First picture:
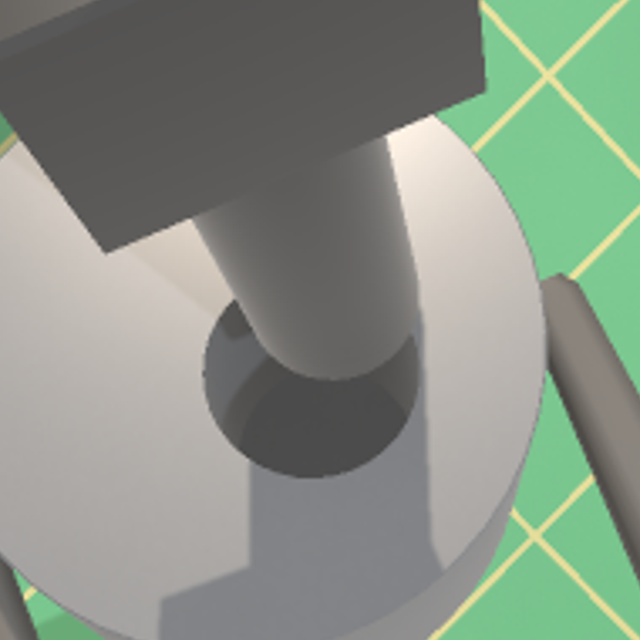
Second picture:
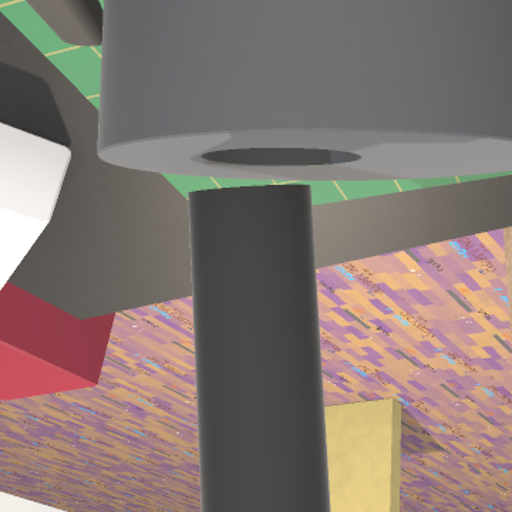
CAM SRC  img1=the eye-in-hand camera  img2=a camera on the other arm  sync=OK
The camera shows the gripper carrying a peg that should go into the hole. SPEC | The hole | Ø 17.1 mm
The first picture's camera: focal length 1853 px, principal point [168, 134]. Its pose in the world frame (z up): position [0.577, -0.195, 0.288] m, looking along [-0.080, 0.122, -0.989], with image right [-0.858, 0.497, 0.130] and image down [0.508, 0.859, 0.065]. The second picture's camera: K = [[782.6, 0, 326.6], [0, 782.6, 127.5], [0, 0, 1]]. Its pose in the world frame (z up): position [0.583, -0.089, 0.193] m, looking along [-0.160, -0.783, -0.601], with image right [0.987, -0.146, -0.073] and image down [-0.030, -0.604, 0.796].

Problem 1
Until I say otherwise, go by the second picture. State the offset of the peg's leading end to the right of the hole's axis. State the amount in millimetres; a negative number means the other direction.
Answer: -3.4
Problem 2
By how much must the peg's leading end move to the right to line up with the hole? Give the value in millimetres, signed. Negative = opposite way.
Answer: 3.4
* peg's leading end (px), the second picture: [249, 189]
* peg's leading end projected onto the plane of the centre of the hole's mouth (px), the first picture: [334, 305]
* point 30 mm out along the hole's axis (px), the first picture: [287, 256]
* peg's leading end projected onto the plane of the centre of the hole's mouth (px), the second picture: [250, 161]
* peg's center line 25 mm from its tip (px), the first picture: [292, 189]
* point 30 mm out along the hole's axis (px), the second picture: [279, 453]
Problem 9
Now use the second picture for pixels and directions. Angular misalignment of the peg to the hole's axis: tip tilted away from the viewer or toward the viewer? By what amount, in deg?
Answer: 1.1° toward
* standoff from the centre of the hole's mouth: 3.1 mm
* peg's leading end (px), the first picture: [332, 295]
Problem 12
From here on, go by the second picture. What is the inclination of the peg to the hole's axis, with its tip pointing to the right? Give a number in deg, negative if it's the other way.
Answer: -3.8
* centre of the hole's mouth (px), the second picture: [281, 157]
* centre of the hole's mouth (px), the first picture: [310, 370]
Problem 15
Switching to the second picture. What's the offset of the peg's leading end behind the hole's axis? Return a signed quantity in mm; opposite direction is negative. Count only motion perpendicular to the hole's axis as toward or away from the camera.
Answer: 4.4
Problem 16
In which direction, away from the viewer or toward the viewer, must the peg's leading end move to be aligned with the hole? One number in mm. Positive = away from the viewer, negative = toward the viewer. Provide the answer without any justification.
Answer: -4.4
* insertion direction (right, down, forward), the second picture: [0.00, -0.99, 0.15]
